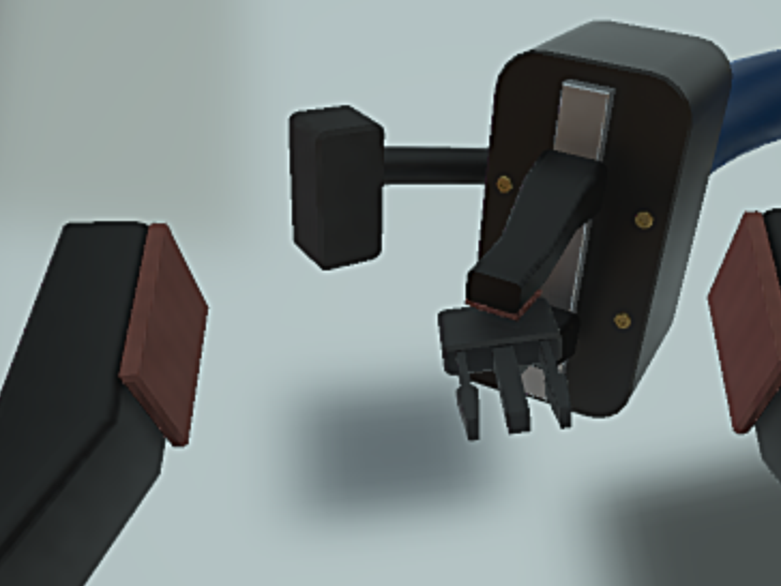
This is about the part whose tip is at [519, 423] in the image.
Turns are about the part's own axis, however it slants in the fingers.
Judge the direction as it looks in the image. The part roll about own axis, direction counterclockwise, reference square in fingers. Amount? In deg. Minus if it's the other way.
10
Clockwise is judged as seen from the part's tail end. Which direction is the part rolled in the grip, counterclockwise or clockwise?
clockwise
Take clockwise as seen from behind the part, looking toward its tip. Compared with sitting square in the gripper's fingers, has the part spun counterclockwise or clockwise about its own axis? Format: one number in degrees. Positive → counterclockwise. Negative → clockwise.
-10
